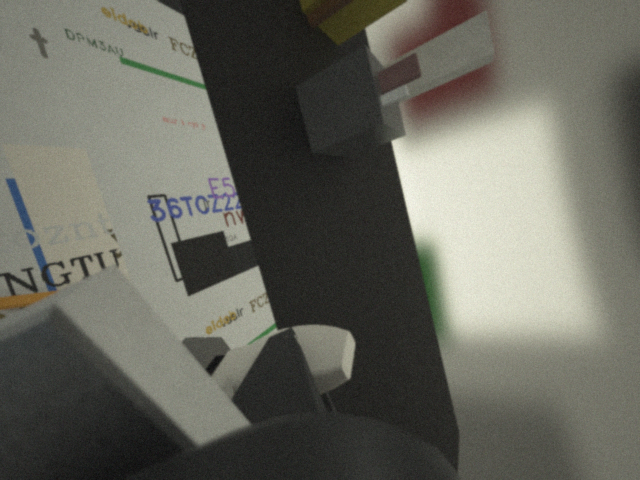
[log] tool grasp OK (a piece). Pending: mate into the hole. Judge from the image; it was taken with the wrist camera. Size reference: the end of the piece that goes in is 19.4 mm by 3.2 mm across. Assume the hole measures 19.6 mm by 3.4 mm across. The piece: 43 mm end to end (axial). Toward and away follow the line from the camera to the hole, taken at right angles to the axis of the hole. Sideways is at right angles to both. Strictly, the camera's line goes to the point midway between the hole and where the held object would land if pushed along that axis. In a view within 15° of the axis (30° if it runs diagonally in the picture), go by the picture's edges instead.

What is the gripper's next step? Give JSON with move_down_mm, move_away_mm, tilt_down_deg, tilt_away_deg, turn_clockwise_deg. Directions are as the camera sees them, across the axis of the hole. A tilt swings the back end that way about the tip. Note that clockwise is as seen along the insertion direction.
{"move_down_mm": 2.3, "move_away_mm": 5.8, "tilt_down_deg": 8, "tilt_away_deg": -2, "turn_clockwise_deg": 0}
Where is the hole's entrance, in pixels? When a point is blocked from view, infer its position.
[205, 376]
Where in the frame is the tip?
[220, 369]
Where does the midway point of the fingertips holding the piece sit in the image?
[292, 348]
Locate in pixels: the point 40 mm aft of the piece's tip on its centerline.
[336, 355]
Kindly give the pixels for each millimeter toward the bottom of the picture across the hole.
3.3
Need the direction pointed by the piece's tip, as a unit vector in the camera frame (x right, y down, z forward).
[-0.87, 0.29, 0.40]
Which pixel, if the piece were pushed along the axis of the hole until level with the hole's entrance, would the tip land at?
[192, 367]
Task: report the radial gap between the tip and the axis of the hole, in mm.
6.3 mm
